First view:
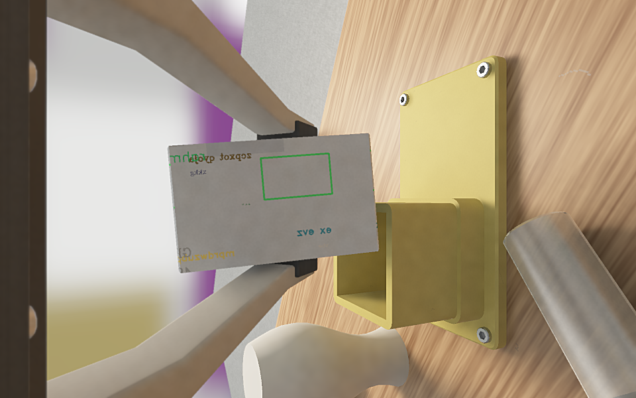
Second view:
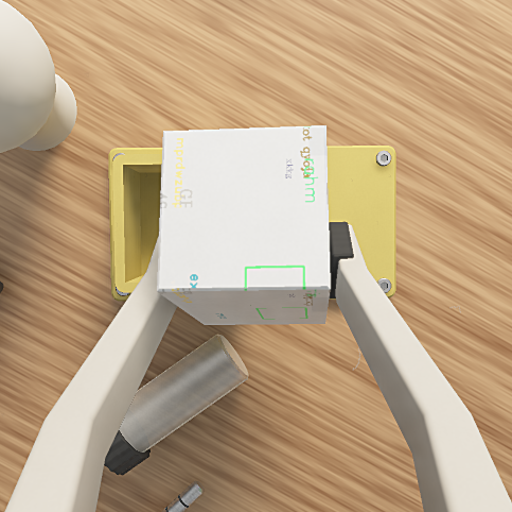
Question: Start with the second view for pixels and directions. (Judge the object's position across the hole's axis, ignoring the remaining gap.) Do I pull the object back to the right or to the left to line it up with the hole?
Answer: left

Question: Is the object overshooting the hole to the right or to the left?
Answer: right

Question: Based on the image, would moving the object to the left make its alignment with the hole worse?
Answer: No

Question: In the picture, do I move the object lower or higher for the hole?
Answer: Move it higher in the picture.

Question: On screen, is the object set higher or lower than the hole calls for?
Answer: lower

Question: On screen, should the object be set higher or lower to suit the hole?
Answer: higher

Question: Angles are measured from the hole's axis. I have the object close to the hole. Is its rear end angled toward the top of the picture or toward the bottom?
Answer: Top

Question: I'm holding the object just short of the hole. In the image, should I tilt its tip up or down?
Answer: Up

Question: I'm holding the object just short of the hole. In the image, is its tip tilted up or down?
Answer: Down

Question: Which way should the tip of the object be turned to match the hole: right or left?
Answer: Left

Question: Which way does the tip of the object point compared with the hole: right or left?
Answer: Right

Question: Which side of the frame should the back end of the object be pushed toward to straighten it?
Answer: Right
